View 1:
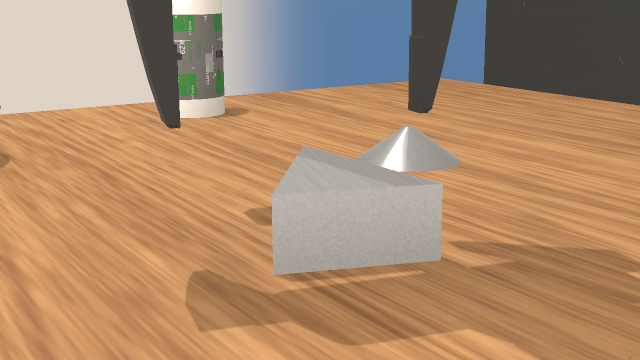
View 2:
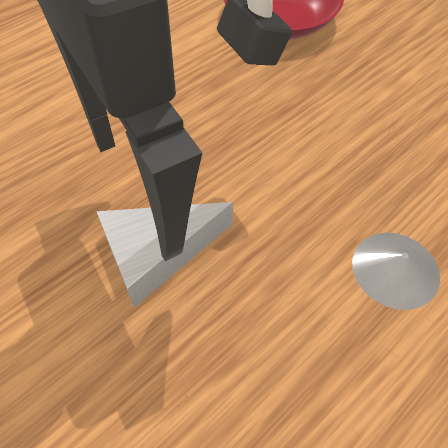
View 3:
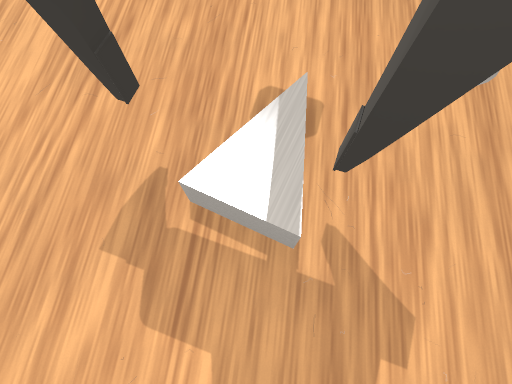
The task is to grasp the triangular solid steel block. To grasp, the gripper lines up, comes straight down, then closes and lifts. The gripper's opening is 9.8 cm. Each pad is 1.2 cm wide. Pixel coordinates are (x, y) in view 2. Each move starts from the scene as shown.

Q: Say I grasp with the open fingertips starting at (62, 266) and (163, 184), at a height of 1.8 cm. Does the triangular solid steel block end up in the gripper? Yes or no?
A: No

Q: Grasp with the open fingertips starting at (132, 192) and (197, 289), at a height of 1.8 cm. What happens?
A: It's held firmly, and lifts cleanly.

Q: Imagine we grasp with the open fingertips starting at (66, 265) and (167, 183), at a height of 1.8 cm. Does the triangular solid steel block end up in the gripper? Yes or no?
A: No

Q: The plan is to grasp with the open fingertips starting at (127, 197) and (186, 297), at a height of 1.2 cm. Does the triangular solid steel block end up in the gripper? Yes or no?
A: Yes

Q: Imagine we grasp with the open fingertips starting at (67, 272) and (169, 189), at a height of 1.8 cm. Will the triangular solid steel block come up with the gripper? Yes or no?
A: No

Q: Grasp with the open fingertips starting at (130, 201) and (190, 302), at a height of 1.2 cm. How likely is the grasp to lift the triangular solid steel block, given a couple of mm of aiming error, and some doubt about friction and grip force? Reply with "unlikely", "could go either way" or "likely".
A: likely

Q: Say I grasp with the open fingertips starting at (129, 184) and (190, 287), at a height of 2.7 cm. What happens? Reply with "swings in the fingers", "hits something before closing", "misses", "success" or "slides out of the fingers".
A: success

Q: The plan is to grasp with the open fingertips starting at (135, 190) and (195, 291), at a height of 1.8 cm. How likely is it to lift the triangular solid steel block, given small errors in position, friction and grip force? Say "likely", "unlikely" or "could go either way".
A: likely

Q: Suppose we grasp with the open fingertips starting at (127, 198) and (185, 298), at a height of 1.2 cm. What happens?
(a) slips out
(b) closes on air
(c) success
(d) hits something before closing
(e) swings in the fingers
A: c
